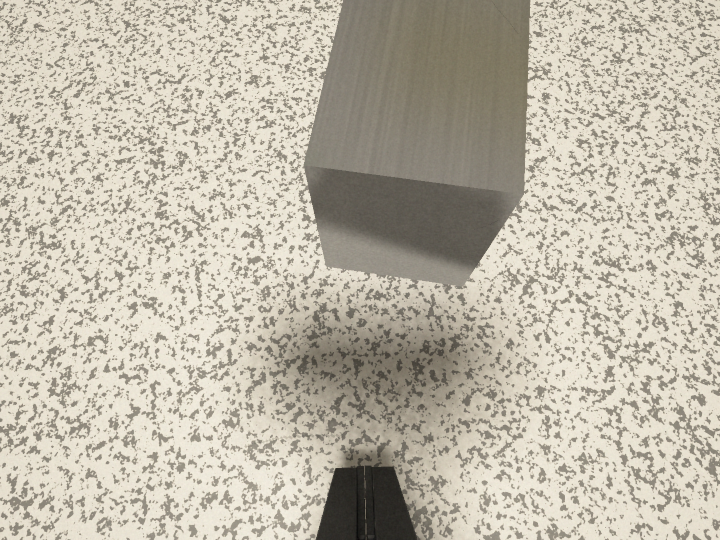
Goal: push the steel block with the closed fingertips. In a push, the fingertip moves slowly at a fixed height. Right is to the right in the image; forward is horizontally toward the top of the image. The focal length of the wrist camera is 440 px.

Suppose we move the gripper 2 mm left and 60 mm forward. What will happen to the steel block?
It slides, and turns clockwise by about 10° (seen from above).

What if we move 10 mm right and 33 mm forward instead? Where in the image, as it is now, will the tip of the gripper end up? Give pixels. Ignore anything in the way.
(408, 321)

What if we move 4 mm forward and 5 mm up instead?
(364, 458)

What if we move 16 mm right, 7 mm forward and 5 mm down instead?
(435, 438)
